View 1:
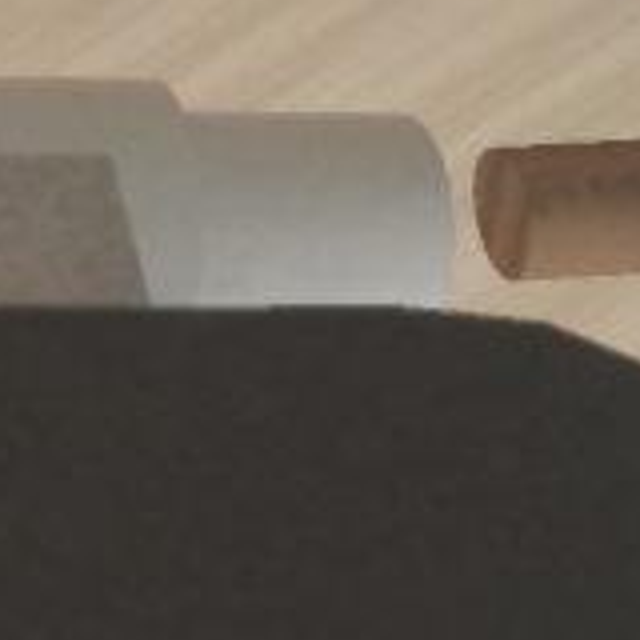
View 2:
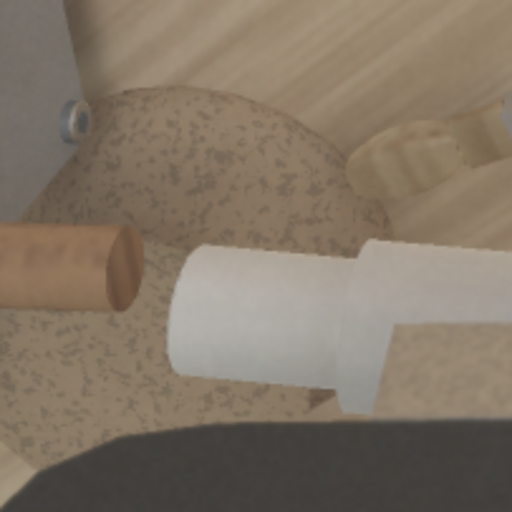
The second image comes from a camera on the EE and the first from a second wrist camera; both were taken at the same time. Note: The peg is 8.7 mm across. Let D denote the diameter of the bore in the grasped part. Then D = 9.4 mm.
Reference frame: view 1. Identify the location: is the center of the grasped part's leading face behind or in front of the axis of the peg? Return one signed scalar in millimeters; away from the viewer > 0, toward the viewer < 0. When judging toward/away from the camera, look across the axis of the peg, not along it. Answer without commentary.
-3.7

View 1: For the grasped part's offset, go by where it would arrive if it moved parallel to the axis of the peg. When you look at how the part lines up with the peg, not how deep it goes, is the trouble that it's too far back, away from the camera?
No
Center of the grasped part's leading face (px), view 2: (191, 308)
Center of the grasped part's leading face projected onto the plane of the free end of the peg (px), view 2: (119, 306)
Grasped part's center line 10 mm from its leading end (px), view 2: (289, 318)
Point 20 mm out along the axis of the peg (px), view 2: (319, 274)

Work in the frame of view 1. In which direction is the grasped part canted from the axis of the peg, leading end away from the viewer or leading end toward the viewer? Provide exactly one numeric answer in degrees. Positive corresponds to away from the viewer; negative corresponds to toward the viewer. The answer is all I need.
3
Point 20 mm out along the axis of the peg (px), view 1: (208, 231)
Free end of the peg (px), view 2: (125, 268)
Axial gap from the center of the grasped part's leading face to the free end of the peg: 7.3 mm
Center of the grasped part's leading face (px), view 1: (413, 213)
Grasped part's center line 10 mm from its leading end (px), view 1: (265, 212)
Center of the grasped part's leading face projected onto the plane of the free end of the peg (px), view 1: (523, 206)
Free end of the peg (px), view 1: (500, 214)

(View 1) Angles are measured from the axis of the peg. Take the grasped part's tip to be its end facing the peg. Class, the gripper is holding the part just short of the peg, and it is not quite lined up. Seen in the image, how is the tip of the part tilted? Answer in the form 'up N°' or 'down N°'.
down 3°

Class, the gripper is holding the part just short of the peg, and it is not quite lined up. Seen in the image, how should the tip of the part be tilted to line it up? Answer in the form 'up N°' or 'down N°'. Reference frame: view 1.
up 3°
